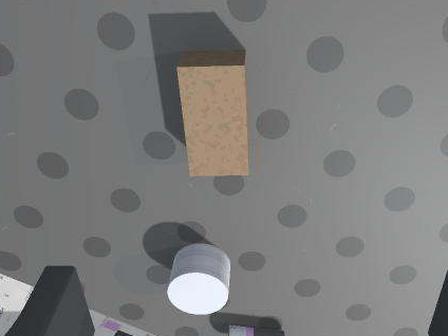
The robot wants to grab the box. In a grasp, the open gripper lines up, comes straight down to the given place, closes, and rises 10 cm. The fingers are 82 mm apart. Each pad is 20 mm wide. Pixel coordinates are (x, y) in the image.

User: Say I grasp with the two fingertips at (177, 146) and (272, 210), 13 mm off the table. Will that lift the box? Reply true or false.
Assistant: false
